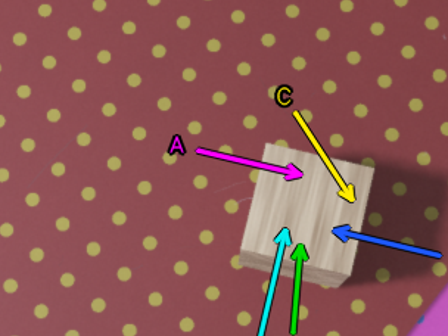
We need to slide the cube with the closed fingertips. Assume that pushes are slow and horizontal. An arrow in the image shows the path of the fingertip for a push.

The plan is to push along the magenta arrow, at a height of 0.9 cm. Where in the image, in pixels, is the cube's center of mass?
(302, 218)

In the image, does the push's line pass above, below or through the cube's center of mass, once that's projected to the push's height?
Above it

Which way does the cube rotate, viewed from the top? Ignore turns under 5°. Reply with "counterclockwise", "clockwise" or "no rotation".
clockwise
